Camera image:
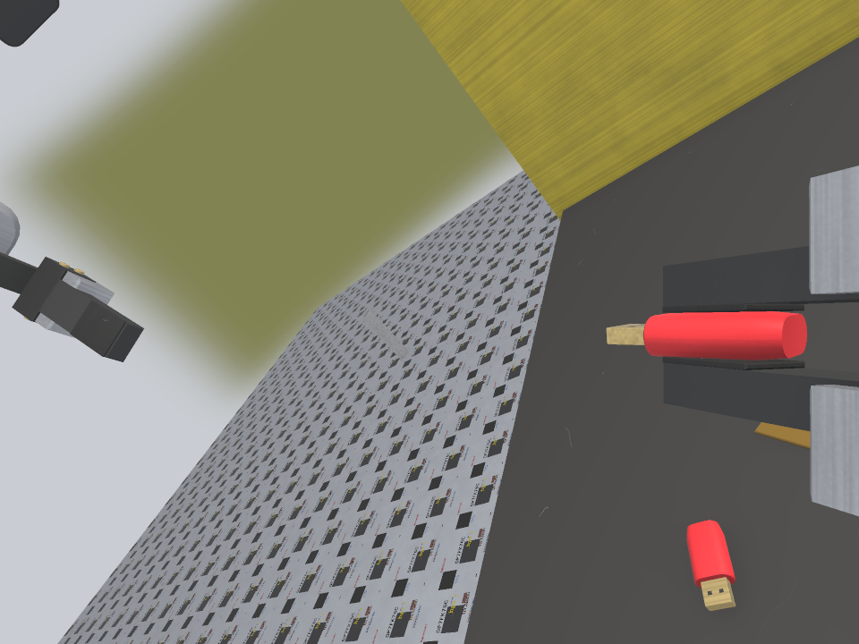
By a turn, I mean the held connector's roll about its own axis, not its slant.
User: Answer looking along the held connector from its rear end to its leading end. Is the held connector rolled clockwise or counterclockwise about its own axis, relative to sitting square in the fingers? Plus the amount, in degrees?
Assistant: counterclockwise, 5 degrees

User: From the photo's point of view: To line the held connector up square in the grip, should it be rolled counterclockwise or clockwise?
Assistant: clockwise
